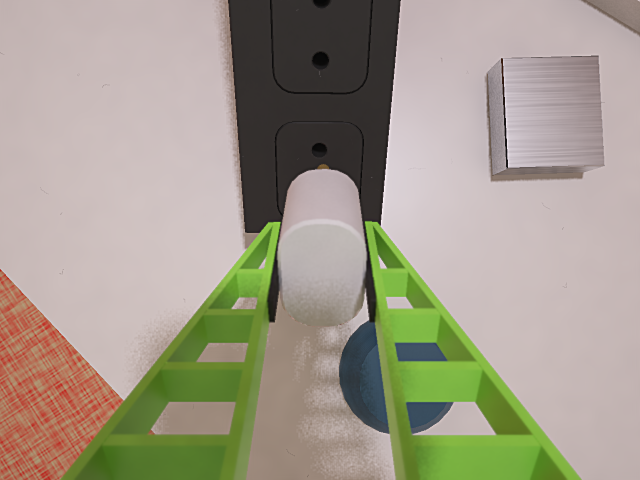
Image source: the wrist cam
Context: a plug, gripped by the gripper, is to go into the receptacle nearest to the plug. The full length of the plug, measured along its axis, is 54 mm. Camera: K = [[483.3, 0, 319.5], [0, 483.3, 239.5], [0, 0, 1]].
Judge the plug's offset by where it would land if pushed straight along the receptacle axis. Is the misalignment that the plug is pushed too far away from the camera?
Yes
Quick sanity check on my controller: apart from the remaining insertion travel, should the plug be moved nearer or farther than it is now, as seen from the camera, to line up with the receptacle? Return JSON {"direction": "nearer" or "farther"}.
{"direction": "nearer"}
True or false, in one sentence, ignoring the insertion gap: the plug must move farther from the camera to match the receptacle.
False, it must not move farther from the camera.
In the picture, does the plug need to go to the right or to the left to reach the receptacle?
It needs to go to the left.
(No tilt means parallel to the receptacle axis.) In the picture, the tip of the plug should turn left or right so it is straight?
left
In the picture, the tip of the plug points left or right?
right
